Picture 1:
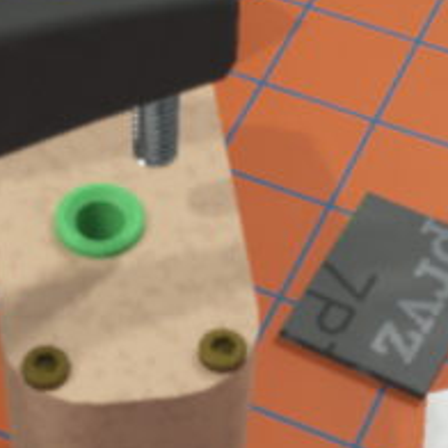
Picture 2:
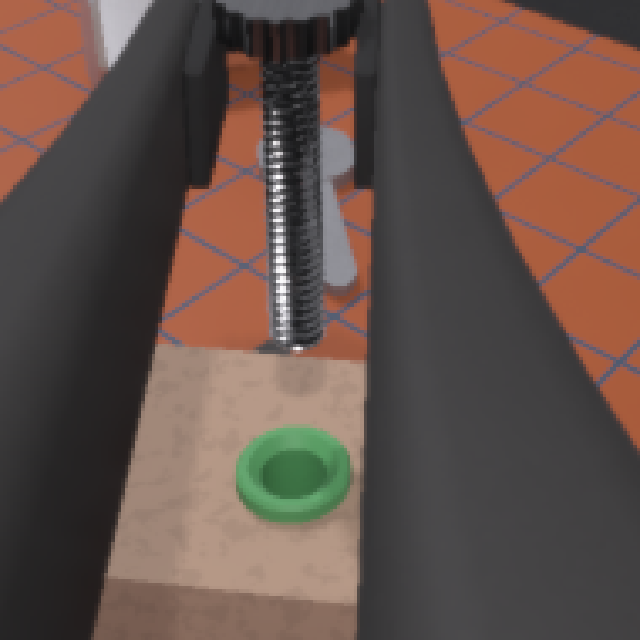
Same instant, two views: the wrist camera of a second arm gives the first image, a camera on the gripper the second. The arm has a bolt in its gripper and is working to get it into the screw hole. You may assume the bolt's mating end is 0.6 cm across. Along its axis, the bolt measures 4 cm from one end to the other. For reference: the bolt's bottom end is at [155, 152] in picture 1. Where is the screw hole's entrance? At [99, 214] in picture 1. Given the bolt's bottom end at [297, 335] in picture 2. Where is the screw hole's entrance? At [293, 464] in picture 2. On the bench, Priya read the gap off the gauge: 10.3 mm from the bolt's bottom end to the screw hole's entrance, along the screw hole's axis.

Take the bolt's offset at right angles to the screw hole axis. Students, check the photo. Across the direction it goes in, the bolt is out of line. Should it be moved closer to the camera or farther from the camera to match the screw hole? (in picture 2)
Closer

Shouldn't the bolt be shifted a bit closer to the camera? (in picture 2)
Yes
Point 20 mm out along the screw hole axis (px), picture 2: [290, 303]
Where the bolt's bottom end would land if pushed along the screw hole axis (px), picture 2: [299, 413]
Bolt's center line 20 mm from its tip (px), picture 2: [292, 171]
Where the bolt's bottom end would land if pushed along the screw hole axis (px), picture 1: [154, 204]
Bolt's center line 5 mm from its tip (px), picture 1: [155, 125]
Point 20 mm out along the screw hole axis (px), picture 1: [97, 109]

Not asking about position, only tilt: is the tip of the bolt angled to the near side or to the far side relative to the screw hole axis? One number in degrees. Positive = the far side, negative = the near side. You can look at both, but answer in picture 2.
0

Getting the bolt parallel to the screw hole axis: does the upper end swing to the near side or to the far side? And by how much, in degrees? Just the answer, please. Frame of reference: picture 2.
0°
